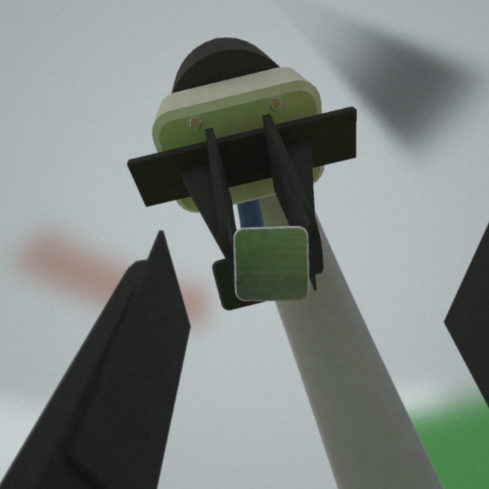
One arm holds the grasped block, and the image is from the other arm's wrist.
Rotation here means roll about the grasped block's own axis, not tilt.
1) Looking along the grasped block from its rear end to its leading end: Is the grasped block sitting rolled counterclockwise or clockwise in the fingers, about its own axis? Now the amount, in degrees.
counterclockwise, 11°
